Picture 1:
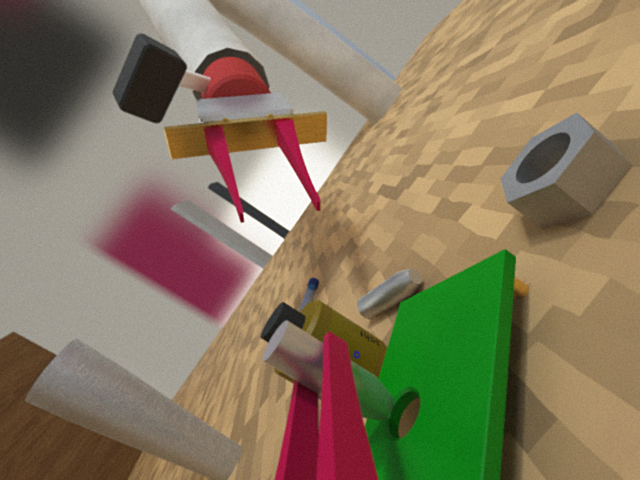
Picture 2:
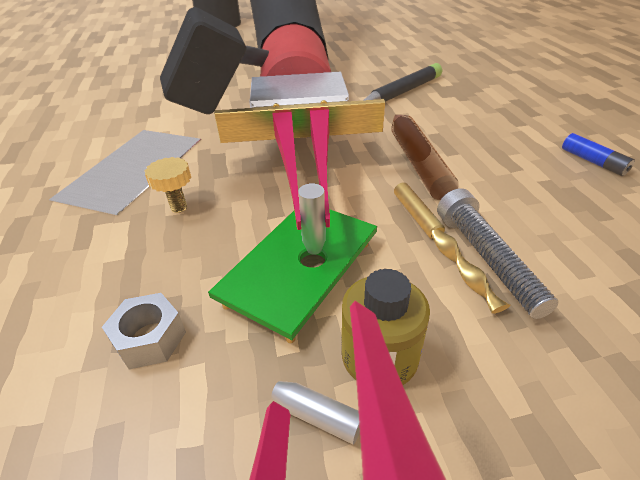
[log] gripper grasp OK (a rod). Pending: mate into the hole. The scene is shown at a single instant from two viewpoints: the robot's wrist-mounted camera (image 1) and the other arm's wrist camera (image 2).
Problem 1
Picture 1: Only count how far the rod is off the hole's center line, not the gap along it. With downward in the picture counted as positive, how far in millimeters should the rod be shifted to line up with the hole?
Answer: -1.3 mm
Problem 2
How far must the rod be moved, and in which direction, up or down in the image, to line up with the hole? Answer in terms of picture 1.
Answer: 1.3 mm up
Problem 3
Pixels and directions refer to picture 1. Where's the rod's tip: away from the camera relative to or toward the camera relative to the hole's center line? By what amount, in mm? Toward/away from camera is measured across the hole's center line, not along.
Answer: Away, 0.3 mm
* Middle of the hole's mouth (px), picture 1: (401, 412)
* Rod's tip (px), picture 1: (385, 407)
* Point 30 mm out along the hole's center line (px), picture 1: (322, 364)
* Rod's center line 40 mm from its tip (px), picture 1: (277, 341)
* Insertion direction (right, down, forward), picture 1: [0.81, 0.55, 0.17]
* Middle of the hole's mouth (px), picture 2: (312, 257)
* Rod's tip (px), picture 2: (314, 249)
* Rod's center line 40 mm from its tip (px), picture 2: (311, 192)
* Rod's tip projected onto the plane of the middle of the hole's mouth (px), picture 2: (314, 256)
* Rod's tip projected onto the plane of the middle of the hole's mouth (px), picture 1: (399, 416)
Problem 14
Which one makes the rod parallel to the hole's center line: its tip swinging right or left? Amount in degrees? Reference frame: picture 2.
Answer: 0 deg
